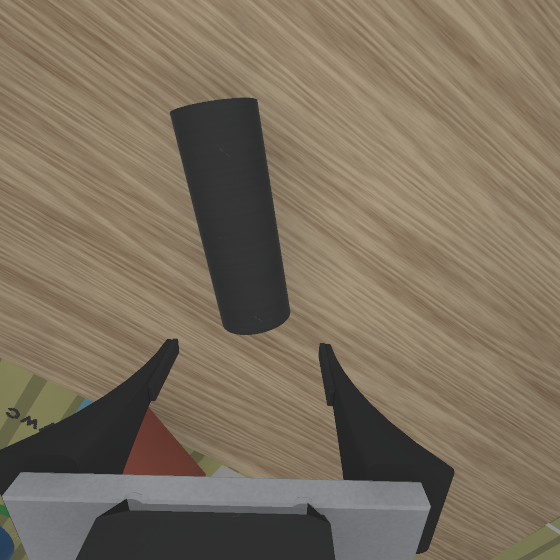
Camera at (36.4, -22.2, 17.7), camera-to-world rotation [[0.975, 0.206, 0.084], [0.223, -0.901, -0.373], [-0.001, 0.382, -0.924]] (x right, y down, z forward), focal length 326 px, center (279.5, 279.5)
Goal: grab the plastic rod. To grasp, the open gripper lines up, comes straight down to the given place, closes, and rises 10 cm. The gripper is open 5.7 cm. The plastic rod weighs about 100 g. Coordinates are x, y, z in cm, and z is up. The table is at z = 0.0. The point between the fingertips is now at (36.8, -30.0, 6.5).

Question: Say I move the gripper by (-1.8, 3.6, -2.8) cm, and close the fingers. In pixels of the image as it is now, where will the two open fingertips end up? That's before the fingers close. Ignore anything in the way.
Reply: (166, 232) and (295, 237)

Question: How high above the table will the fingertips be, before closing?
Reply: 3.6 cm

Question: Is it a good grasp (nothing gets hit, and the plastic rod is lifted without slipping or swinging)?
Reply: No.

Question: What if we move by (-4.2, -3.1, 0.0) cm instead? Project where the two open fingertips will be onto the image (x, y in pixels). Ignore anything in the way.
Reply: (74, 386) and (206, 389)

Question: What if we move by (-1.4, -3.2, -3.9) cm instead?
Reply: (168, 348) and (272, 351)
